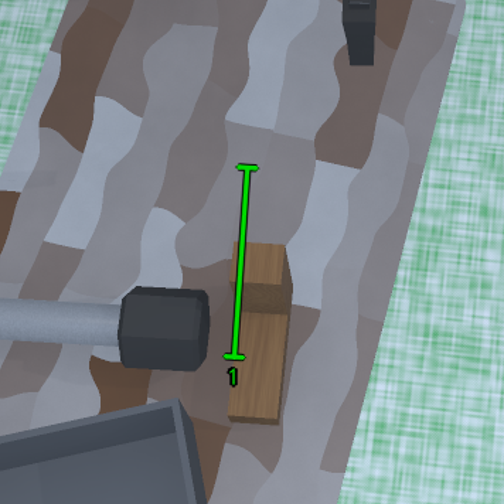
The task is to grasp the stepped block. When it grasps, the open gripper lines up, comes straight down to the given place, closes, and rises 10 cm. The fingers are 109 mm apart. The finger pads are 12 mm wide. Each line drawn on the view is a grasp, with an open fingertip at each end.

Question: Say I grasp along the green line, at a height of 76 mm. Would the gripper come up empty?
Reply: Yes.
